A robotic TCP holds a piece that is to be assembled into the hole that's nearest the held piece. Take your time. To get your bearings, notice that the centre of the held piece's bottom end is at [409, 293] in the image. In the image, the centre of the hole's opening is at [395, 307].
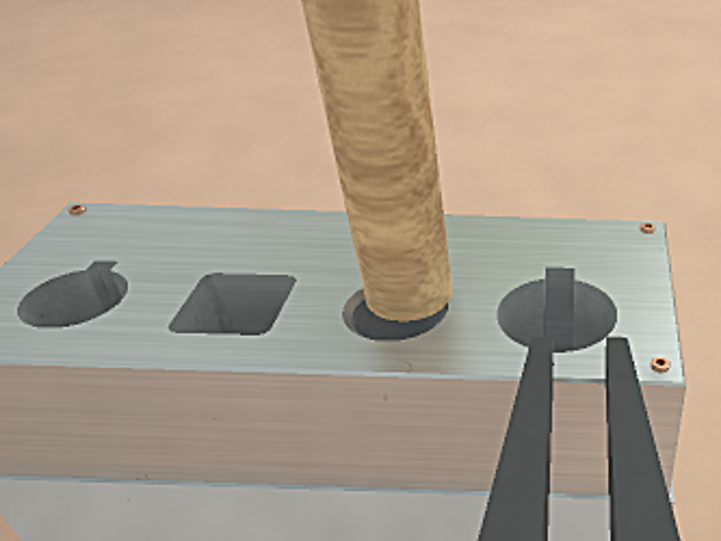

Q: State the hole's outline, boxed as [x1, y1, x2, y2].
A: [350, 282, 440, 335]
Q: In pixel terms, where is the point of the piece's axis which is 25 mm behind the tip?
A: [395, 206]
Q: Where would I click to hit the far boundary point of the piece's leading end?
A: [405, 268]
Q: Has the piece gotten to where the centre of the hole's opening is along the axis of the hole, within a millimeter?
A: yes
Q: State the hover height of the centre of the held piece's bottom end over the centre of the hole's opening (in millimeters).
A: 1.0
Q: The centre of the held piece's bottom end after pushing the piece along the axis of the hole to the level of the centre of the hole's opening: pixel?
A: [409, 296]
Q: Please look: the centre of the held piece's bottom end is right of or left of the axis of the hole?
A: right
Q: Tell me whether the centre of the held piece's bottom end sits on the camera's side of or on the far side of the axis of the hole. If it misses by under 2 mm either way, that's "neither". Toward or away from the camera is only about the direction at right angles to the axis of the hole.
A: far side
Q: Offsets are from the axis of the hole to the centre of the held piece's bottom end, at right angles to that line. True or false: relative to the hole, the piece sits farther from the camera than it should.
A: True
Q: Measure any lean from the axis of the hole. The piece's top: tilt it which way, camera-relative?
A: Away from the camera.
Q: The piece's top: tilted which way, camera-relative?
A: Toward the camera.
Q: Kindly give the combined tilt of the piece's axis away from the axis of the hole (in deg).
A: 2
